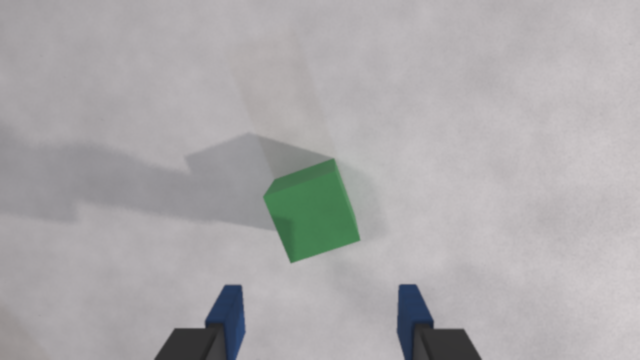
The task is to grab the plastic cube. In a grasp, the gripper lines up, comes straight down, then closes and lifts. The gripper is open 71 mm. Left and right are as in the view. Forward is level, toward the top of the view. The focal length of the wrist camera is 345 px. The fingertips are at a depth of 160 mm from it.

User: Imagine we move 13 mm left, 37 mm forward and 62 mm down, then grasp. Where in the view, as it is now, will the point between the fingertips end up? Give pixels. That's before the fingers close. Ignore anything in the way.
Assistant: [301, 195]

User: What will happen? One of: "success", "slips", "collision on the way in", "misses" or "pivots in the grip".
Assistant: success

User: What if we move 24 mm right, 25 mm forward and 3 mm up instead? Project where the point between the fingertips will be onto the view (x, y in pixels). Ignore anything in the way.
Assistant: [374, 263]
